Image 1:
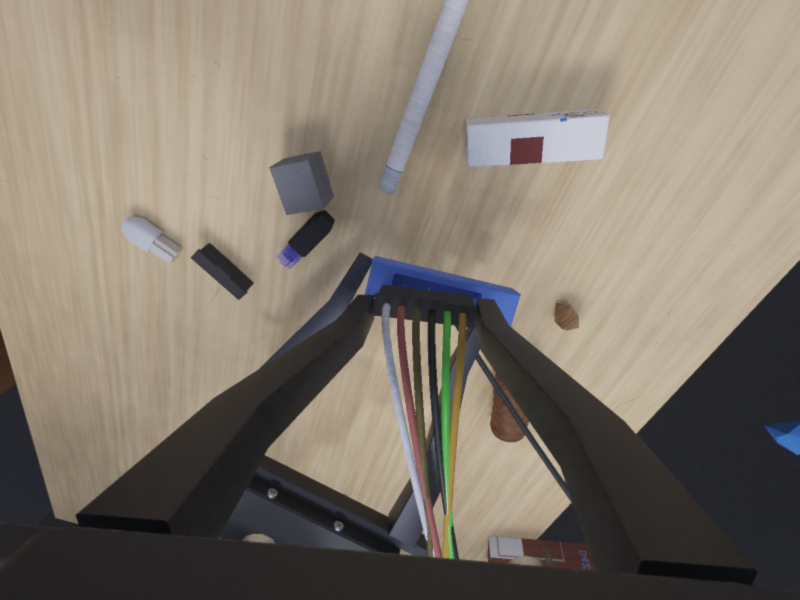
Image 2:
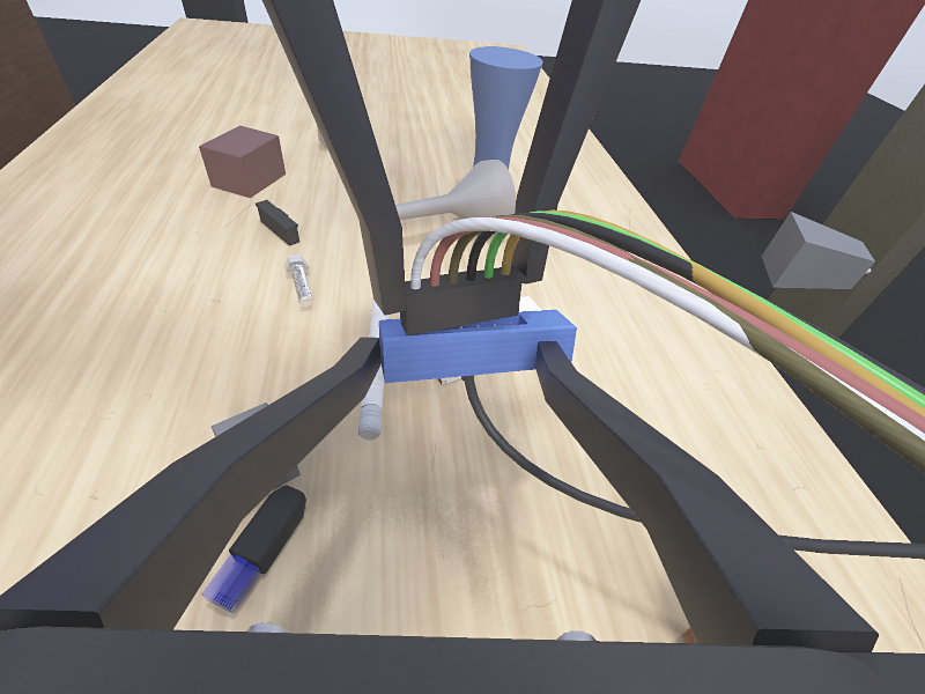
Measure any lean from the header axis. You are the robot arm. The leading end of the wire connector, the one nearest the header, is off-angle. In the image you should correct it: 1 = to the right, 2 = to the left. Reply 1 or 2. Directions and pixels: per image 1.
2
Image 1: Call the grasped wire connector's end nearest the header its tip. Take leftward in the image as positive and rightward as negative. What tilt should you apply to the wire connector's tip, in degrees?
5°
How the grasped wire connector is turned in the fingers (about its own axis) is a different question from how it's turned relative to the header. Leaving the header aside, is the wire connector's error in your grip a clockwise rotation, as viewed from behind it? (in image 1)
Yes
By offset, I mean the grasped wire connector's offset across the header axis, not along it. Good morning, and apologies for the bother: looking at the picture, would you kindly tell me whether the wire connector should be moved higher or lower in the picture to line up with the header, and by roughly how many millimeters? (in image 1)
Higher, by 2.0 mm
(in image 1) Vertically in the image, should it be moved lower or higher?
Higher
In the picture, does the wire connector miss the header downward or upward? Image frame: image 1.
It misses downward in the picture.
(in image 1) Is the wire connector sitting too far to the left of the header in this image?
Yes
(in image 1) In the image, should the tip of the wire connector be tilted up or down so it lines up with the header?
down
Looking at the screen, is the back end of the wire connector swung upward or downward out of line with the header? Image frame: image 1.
downward
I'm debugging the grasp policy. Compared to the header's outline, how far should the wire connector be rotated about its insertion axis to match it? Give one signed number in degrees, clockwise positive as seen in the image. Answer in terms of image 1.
7°
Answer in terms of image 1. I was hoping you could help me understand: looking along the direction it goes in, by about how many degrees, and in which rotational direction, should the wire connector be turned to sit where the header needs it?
7° clockwise
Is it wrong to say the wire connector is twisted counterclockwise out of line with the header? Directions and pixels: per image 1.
No
